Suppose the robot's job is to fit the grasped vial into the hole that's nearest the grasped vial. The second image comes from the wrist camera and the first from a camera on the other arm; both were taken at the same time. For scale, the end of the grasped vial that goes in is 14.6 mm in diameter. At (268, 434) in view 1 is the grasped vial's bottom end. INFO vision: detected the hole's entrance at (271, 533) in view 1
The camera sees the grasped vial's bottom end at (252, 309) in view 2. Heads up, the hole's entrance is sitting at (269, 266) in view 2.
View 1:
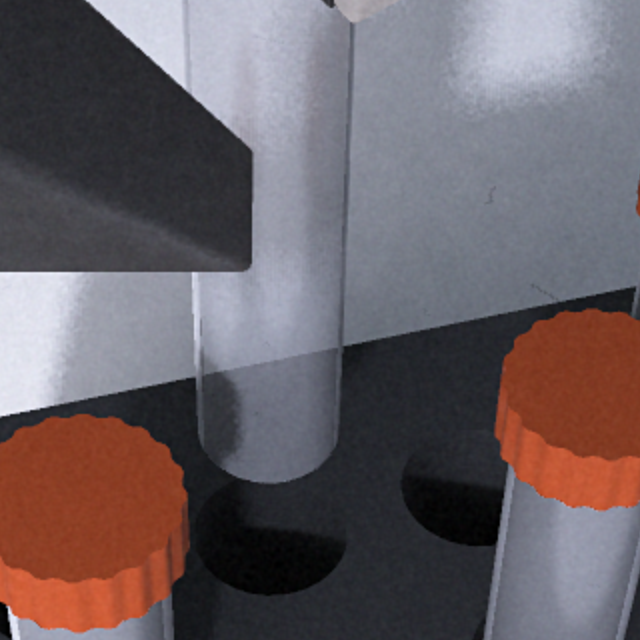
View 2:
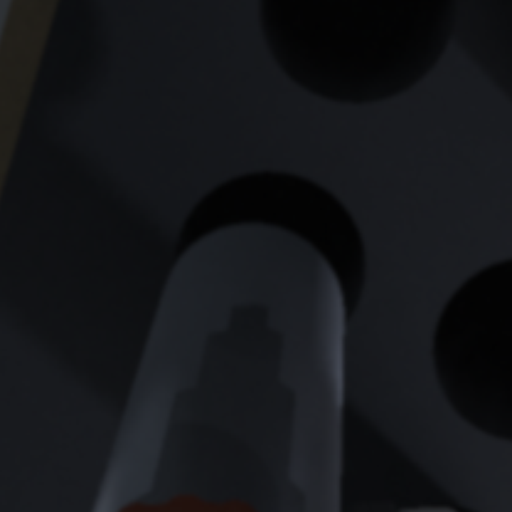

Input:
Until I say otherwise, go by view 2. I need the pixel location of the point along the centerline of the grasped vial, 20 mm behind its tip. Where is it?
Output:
(241, 378)

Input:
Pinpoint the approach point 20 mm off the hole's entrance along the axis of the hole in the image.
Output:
(261, 325)

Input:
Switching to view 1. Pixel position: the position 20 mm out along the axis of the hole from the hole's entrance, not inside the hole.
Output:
(271, 415)

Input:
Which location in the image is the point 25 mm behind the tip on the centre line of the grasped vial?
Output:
(269, 264)

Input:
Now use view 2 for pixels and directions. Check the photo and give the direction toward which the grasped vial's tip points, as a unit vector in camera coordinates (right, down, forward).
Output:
[0.06, -0.26, 0.96]

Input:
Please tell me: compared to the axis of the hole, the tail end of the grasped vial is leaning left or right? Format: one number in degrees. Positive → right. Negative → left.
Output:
0

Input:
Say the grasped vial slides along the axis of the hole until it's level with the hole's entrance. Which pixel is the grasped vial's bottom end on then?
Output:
(260, 263)

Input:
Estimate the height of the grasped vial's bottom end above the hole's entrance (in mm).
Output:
16.0

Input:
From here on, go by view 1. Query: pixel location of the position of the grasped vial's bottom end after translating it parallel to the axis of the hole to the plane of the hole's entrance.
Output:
(268, 527)
